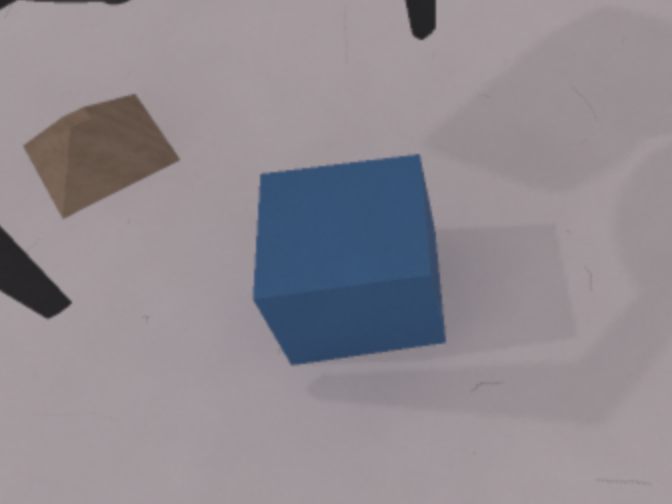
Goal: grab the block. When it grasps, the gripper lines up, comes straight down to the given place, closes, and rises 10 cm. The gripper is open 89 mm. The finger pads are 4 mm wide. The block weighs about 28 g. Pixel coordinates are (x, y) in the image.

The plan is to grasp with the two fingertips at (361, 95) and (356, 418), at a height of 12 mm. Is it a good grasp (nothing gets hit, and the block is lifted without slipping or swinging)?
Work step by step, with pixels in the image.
Way in: clear.
The fingers overlap it by 17 mm from their tips.
Width at the pads: 31 mm
Once gripped, the pads press on it head-on.
Weight: about 28 g
Center of mass: (355, 260), 1 mm horizontally from the middle of where it's gripped
The pads can hold that.
Answer: Yes
